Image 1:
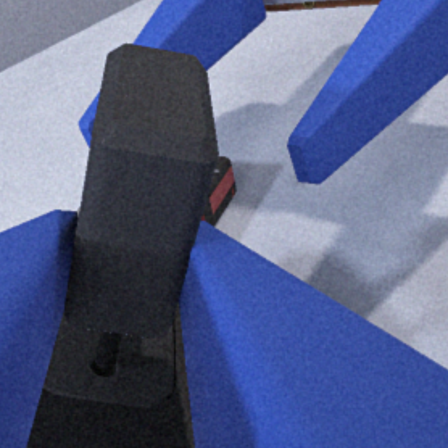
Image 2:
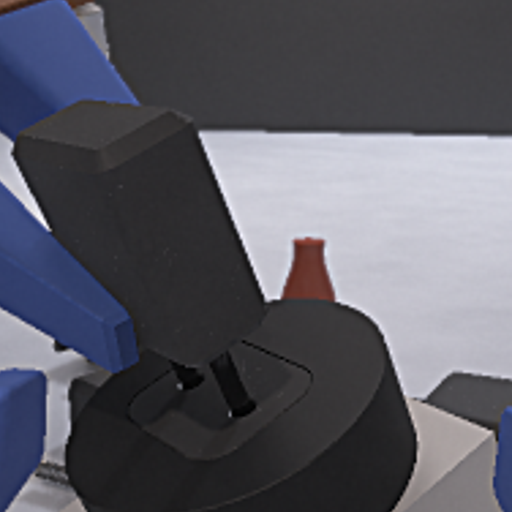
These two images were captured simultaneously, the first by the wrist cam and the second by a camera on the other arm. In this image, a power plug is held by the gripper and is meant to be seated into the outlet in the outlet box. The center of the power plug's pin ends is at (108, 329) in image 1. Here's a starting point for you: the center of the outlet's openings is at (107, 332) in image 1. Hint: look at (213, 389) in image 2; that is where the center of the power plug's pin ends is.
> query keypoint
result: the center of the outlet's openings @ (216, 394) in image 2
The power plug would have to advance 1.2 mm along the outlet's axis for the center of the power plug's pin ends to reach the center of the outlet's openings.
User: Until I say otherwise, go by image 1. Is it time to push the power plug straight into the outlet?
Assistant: Yes. It's lined up and straight, so slide it straight in.
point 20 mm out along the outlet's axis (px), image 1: (122, 261)
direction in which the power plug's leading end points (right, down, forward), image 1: [-0.18, 0.83, 0.52]
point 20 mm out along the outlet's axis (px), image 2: (178, 312)
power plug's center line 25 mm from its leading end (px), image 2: (164, 284)
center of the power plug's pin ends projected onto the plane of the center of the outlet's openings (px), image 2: (215, 394)
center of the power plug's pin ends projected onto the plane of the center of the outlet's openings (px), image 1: (107, 333)
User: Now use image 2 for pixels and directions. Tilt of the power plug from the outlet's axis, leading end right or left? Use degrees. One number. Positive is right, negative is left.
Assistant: 0
